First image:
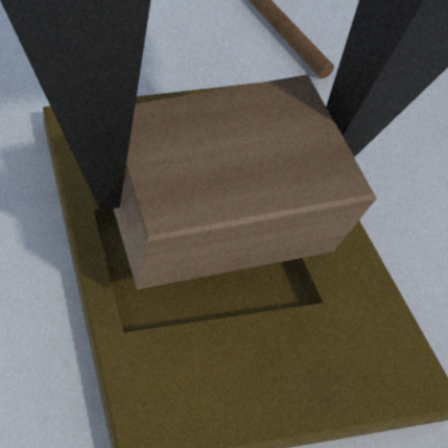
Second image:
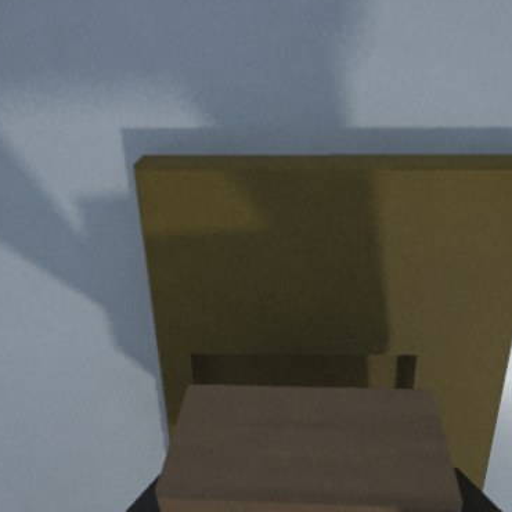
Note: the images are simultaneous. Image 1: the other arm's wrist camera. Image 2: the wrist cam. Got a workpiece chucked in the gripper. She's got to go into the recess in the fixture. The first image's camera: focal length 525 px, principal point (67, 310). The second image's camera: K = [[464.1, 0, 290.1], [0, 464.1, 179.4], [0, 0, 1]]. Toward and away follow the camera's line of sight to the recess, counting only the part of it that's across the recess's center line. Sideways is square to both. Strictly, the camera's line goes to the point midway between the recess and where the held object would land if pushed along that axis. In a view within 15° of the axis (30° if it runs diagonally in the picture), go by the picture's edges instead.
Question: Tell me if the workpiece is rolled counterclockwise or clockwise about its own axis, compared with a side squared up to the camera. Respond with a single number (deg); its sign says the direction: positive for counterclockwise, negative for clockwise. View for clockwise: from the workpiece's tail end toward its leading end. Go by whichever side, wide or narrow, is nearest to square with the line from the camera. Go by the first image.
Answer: 34

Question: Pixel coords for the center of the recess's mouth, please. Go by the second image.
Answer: (303, 419)

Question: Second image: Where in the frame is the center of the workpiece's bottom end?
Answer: (310, 444)

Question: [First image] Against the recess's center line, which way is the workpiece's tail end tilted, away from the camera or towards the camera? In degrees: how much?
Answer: towards, 5°

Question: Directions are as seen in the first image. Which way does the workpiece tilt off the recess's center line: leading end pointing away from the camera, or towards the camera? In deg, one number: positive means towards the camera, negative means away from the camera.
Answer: -5

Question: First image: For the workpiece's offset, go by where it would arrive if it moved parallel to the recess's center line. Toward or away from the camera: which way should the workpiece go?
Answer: Toward the camera

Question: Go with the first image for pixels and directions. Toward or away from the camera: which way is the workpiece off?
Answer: Away from the camera

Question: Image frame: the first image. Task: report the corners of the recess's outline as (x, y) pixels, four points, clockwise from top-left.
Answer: (93, 209), (268, 186), (323, 302), (123, 332)

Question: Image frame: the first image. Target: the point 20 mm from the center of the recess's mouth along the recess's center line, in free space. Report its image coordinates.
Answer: (223, 198)

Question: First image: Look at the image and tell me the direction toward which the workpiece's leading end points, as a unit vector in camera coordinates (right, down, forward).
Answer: [0.03, 0.42, 0.91]

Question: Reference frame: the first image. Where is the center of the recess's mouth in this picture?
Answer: (202, 253)

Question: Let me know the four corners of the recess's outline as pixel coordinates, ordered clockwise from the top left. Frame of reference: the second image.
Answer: (190, 353), (417, 355), (403, 478), (202, 476)

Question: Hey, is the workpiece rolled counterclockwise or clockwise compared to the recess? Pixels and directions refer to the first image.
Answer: counterclockwise

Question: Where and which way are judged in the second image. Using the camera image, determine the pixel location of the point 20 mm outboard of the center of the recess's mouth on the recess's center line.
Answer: (304, 510)

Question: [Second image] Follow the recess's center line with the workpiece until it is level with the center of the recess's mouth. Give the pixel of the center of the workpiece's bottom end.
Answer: (309, 403)

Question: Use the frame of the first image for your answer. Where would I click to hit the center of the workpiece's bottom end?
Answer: (211, 210)

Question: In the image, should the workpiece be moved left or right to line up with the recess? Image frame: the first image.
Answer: Right

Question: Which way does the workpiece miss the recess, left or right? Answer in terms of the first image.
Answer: left

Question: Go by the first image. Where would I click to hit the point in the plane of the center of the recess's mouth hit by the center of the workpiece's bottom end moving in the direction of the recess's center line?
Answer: (201, 237)

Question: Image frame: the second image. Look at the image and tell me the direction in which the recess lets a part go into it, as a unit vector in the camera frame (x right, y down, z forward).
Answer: [0.02, -0.35, 0.94]

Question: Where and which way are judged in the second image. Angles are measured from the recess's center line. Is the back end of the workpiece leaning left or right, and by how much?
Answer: Left, 3°

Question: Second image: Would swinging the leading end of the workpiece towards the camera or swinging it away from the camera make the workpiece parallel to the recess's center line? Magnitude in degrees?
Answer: away, 4°

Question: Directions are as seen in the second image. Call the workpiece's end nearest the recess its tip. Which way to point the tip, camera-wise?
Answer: Away from the camera.
